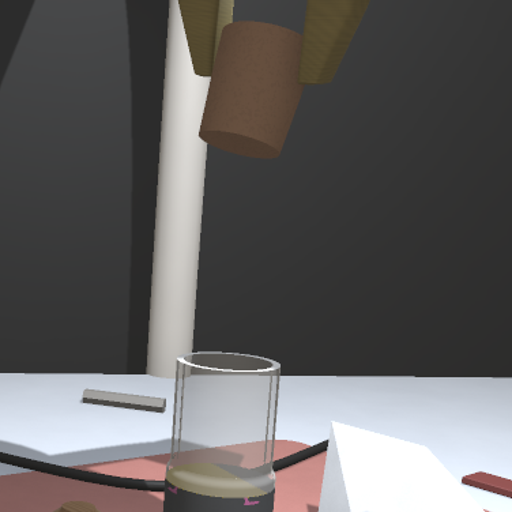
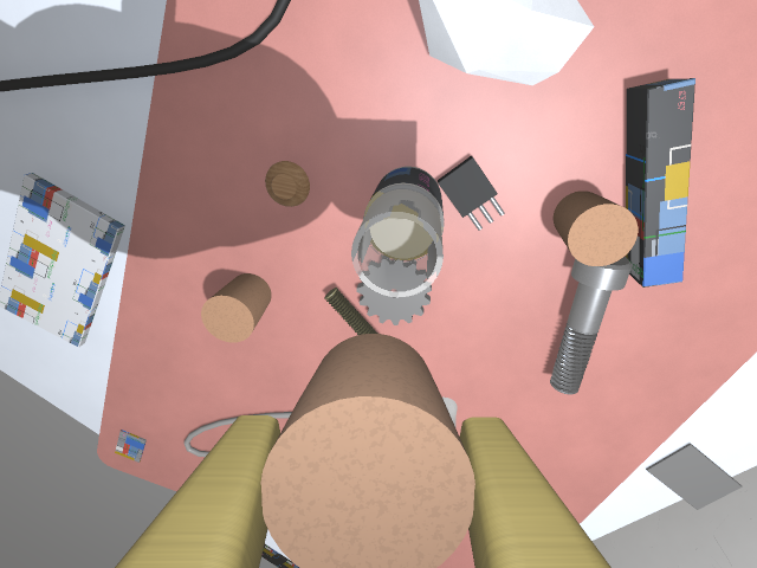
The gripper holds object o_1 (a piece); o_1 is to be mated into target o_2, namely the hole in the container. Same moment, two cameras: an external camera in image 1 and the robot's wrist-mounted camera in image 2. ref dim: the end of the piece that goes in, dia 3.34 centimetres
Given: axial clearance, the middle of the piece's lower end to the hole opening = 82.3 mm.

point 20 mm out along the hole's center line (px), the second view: [393, 275]
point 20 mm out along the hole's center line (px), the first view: [231, 310]
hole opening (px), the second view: [396, 256]
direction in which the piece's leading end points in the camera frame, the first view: [-0.28, 0.96, 0.01]
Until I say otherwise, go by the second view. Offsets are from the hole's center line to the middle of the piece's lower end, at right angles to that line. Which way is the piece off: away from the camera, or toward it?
away
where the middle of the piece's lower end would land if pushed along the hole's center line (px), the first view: [223, 362]
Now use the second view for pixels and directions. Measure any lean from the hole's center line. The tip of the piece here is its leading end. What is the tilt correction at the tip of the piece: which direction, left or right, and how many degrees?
Right, 3°
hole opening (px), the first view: [228, 361]
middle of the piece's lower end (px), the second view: [373, 390]
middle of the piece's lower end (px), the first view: [238, 144]
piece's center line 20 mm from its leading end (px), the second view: [371, 432]
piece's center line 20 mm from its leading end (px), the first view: [253, 92]
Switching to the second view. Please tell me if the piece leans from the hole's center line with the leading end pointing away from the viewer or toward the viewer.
away
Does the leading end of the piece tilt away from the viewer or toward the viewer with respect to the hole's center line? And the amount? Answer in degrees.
16° away
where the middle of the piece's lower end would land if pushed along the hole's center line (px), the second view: [396, 265]
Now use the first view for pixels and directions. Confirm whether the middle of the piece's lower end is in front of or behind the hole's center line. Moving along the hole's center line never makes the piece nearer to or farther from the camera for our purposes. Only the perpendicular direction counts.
in front
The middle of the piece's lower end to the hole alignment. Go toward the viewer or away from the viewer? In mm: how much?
3.8 mm away
